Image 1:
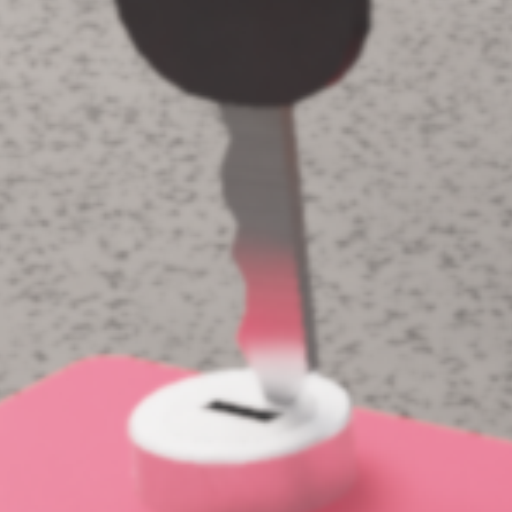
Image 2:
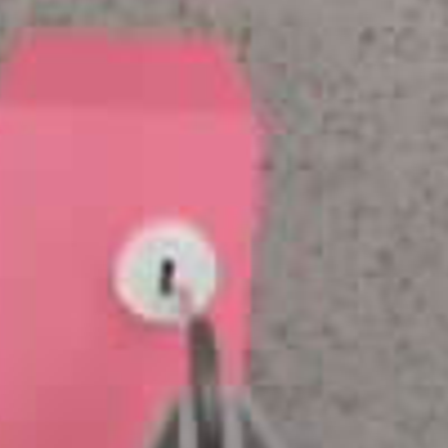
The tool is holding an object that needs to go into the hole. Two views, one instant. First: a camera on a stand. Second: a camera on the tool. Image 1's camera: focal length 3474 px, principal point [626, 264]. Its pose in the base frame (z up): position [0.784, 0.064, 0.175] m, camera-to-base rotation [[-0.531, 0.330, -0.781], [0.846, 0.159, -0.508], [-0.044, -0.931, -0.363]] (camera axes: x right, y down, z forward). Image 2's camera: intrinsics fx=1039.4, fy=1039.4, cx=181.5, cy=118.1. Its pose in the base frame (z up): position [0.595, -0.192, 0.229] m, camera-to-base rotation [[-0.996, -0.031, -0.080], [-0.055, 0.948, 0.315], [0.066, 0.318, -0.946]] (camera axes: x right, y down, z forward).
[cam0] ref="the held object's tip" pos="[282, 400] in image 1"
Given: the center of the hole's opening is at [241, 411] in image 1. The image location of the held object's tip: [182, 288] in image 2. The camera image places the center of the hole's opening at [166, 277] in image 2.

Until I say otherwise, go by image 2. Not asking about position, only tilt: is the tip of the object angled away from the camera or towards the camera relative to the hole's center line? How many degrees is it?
2° away

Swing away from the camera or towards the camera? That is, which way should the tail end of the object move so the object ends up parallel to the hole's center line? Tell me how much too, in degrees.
2° away

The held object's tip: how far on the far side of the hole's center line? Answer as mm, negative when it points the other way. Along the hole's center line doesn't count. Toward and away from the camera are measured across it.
2

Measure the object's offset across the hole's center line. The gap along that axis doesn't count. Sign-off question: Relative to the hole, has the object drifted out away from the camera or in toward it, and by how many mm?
Out away from the camera, 2 mm
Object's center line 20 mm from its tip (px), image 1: [258, 172]
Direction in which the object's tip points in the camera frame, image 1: [0.06, 0.94, 0.33]
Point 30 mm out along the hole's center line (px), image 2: [176, 368]
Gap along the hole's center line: 0 mm
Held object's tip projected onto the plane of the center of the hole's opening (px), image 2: [182, 287]
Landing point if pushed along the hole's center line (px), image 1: [282, 402]
